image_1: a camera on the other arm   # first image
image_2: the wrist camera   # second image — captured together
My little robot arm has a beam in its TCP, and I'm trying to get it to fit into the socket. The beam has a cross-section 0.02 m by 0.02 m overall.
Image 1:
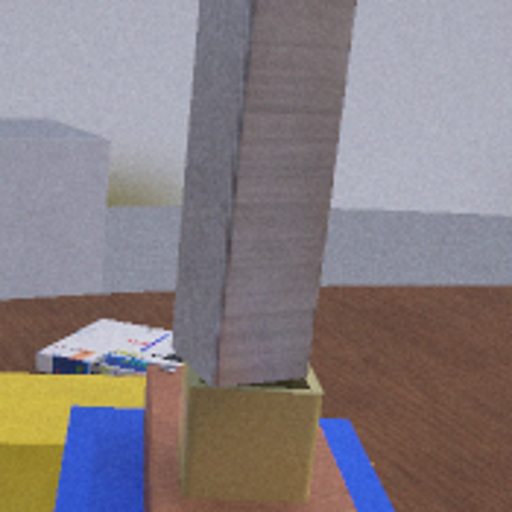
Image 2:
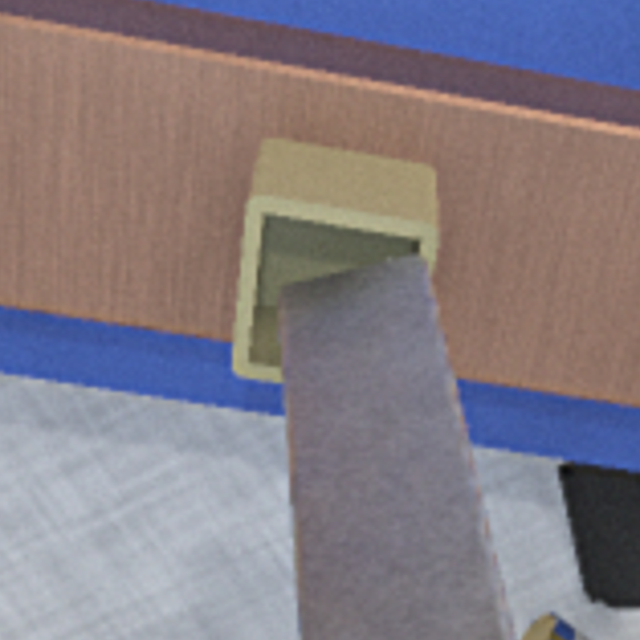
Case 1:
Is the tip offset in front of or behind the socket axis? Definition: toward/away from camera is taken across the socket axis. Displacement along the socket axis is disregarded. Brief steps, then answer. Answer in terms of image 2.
Image 2: tip at (367, 341), socket at (332, 302)
Image 1: tip at (238, 360), socket at (250, 368)
Let g be the gap along the axis, d the offset away from image 2's camera, and s the offset to the right in image 2
s ≈ 4.9 mm
In image 2 it looks 4.3 mm out along the axis: 0.38 g + 0.92 d - 0.03 s = 4.3
In image 1 it looks 1.2 mm out along the axis: 0.95 g - 0.07 d - 0.31 s = 1.2
Solving: g = 3.1 mm, d = 3.5 mm
=> behind
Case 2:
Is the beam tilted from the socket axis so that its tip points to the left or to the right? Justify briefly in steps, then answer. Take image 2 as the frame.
Tip at (367, 341)
50 mm back along its center line: (397, 539)
If it were straight, that would be at (359, 532)
The difference has a component of 39.0 px to the right
At about 9.1 px/mm, that's 39.0 / 9.1 = 4.3 mm
Its rear end leans asin(4.3 / 50) = 5° that way, so its tip points to the left
=> left
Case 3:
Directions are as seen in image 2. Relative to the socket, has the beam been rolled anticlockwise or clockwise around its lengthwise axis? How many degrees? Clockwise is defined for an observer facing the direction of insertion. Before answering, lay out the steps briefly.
Across its tip, its midline runs from (294, 358) to (440, 323)
Matched to the socket, that would run from (292, 331) to (440, 350)
So it's rolled about 21° anticlockwise
=> anticlockwise, 21 deg
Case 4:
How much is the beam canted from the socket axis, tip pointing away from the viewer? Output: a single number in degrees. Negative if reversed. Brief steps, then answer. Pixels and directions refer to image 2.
If it were straight, the beam would be seen about 24° from end-on
It's seen about 25° from end-on
Its rear end leans 25 - 24 = 1° away from the viewer, so its tip points toward the viewer
=> -1
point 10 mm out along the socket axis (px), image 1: (255, 319)
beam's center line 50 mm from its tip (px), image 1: (266, 96)
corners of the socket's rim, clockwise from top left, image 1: (195, 349), (295, 355), (310, 389), (200, 383)
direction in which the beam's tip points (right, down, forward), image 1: [-0.10, 0.85, 0.52]
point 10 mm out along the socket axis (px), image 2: (330, 334)
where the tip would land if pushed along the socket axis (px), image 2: (367, 331)
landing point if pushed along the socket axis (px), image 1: (236, 376)
